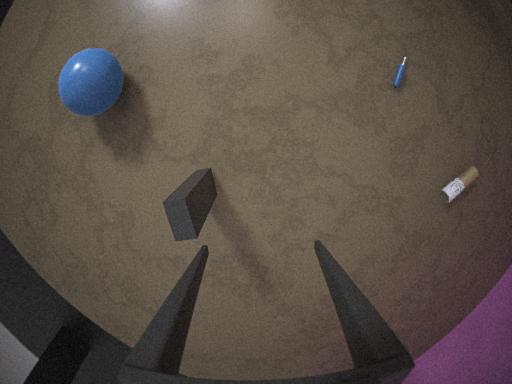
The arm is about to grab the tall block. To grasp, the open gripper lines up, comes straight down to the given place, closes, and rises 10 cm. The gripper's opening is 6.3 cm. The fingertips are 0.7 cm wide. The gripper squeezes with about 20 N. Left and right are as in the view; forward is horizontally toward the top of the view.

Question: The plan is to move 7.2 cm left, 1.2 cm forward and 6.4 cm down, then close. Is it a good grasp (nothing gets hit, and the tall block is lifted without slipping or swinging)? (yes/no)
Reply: yes

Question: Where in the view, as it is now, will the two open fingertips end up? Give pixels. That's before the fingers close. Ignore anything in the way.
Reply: [142, 195] and [210, 192]

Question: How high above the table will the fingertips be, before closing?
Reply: 6.0 cm

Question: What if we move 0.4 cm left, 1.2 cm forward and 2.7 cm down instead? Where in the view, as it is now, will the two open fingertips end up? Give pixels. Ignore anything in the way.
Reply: [208, 212] and [301, 208]

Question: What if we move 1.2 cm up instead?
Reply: [204, 261] and [319, 256]
